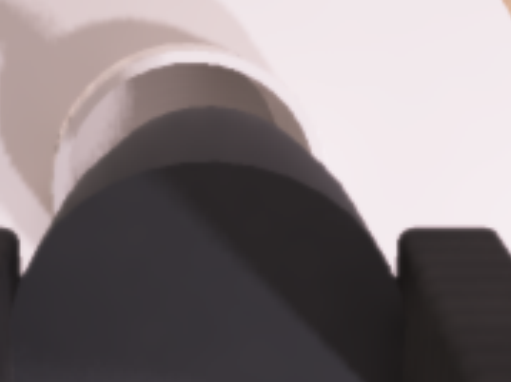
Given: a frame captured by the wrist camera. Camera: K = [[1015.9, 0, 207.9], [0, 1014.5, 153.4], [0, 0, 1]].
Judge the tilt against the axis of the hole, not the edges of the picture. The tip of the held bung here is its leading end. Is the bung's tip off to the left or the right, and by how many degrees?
The right, 6°
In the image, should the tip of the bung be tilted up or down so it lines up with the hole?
down
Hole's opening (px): (191, 188)
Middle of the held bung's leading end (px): (208, 221)
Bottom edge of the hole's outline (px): (192, 309)
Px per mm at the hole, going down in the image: 7.7
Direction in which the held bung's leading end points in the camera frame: [0.00, -0.32, 0.95]
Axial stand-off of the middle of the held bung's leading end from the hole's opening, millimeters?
Unclear when looking along the axis: about 12 to 26 mm. A side view would help.
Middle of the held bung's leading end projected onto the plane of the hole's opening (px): (192, 187)
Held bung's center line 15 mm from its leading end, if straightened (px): (225, 257)
